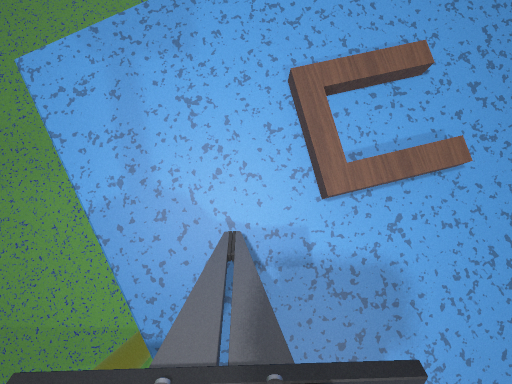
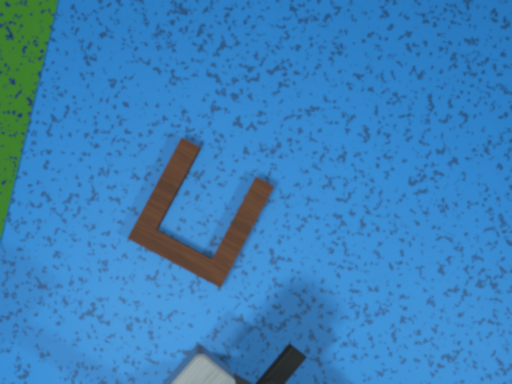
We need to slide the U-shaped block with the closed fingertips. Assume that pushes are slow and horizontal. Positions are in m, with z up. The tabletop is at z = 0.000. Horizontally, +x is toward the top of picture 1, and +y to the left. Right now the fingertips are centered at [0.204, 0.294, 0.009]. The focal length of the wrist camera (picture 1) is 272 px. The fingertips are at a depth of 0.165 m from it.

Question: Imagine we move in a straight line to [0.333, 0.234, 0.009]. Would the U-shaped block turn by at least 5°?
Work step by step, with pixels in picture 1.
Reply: The push goes from [232, 234] to [321, 44].
In picture 1, it goes mostly up.
The center of mass is at [362, 121].
The push's line passes left of the center of mass.
Pushing up, left of the center of mass, turns it clockwise.
Answer: Yes.

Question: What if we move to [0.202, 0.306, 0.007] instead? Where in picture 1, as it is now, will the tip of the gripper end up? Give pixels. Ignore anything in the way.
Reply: [212, 237]

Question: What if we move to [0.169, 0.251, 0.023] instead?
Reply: [309, 299]
